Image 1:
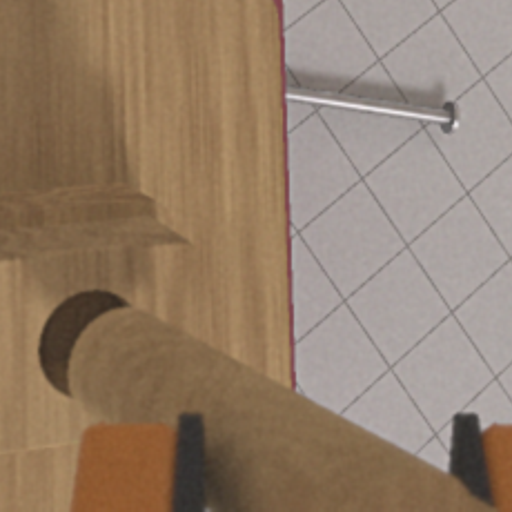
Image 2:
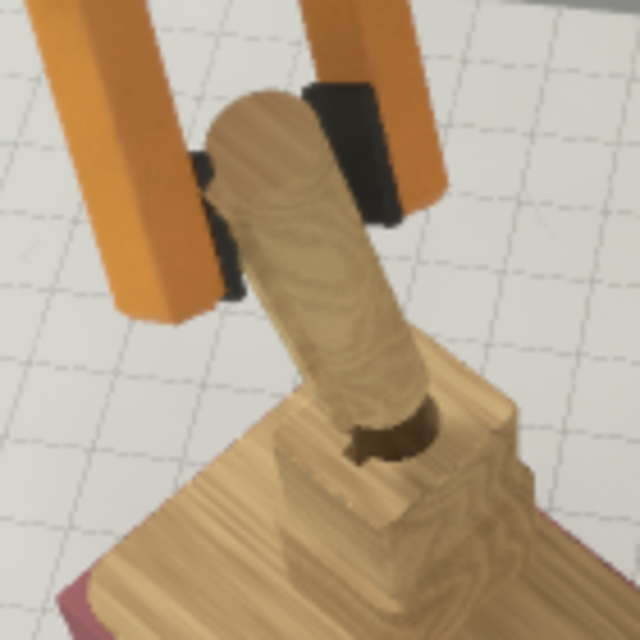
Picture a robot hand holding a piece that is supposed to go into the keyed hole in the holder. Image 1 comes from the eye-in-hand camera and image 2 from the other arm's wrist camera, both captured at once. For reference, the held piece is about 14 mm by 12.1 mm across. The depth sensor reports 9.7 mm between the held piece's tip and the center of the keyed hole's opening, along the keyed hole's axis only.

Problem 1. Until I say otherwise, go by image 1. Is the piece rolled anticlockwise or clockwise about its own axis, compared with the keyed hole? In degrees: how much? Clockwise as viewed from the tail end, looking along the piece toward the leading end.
2 degrees clockwise

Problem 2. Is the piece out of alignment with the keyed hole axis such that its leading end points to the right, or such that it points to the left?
left

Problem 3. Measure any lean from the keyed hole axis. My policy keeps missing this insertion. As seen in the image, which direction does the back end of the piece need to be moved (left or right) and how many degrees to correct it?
Left, 11 degrees

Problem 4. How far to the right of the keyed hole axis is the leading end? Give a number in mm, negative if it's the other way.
1

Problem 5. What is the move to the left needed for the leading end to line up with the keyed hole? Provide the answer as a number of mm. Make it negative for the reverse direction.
1
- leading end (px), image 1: (120, 365)
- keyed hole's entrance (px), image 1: (91, 344)
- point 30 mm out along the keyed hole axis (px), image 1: (154, 424)
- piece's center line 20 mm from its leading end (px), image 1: (204, 419)
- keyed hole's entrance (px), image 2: (394, 421)
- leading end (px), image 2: (381, 384)
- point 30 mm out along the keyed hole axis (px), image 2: (374, 277)
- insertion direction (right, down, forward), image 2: [0.04, 0.46, 0.89]
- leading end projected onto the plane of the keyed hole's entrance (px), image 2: (387, 427)
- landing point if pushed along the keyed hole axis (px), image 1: (102, 343)
